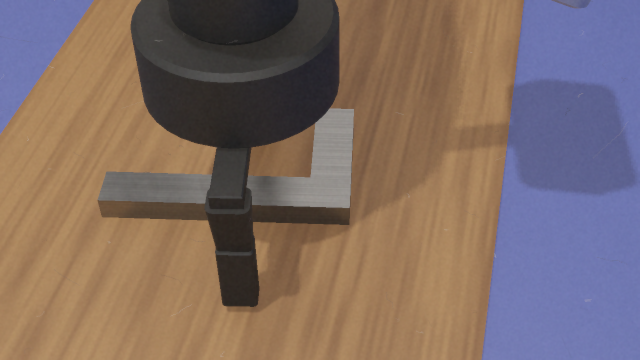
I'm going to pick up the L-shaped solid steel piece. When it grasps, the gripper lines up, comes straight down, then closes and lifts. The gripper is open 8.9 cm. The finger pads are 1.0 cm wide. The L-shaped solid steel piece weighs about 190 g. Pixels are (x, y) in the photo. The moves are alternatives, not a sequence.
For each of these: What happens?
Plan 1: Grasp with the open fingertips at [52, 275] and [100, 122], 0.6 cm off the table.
The fingers miss it, and close on air.
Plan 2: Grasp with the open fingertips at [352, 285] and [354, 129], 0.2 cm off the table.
A finger hits the L-shaped solid steel piece on the way in.
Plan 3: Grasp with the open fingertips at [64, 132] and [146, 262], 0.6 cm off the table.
It slips out as the fingers close.
